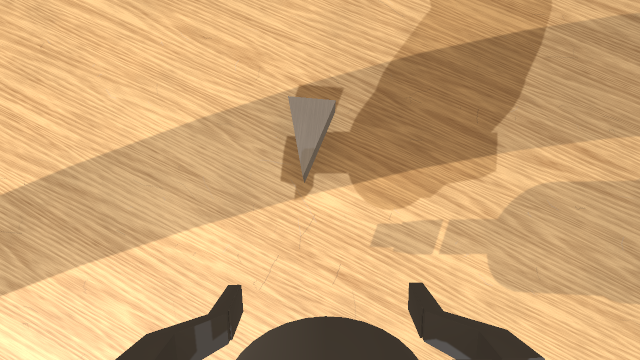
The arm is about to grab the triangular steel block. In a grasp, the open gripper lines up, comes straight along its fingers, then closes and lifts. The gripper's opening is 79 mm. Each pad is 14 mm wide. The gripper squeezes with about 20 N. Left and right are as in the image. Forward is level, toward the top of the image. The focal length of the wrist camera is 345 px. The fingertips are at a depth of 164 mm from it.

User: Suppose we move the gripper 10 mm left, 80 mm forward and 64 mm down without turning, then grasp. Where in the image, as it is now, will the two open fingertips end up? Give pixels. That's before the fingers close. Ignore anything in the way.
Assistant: [254, 169] and [365, 167]

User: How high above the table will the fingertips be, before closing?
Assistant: 15 mm

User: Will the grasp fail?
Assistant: No

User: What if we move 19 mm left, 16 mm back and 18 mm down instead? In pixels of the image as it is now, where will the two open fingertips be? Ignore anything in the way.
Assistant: [211, 327] and [364, 325]

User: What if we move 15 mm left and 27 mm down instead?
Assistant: [226, 293] and [368, 291]

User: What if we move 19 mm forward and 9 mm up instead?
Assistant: [240, 256] and [410, 254]

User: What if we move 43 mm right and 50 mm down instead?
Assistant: [330, 289] and [459, 288]

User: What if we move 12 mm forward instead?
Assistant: [243, 271] and [406, 269]

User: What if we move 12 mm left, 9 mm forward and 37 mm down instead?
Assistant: [237, 276] and [372, 274]

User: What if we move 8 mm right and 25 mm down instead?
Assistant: [268, 293] and [412, 291]

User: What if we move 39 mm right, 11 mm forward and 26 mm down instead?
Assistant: [324, 272] and [467, 270]
